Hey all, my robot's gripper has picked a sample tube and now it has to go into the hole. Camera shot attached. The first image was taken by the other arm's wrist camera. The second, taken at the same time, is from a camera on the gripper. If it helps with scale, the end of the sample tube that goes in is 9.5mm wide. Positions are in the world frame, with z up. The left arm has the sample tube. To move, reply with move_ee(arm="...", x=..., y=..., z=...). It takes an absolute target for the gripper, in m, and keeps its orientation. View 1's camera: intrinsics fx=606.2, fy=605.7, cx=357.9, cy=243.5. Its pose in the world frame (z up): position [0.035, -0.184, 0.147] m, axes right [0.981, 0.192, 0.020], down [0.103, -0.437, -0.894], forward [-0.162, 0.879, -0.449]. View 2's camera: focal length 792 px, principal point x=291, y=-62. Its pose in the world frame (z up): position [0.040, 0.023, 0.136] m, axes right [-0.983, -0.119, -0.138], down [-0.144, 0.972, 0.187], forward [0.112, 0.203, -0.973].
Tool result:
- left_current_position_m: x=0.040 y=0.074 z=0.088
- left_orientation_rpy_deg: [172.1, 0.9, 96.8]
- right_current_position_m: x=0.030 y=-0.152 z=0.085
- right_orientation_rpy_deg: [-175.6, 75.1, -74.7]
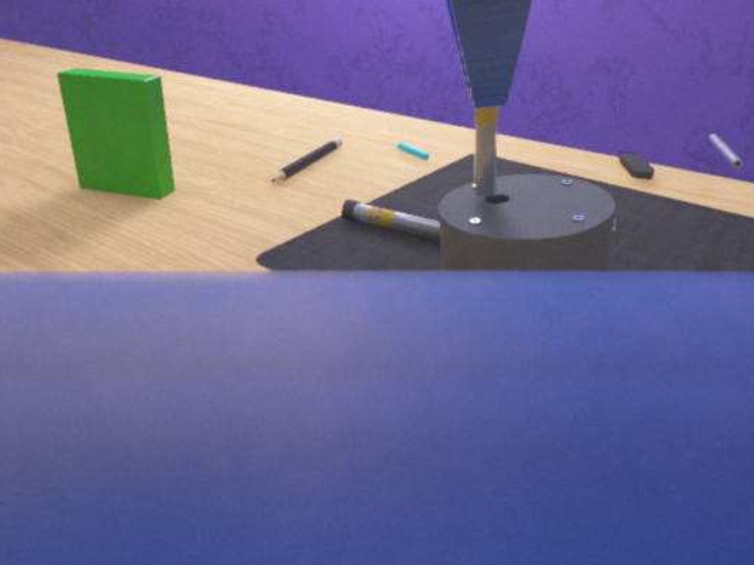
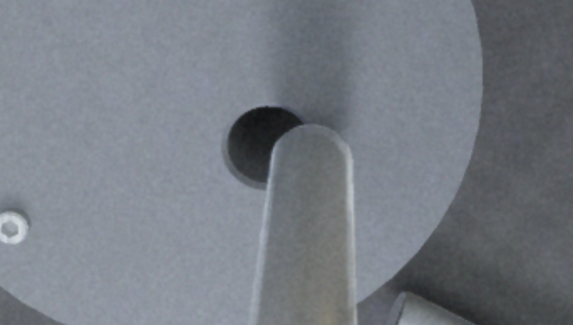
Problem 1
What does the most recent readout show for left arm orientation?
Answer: [172.1, 0.9, 96.8]
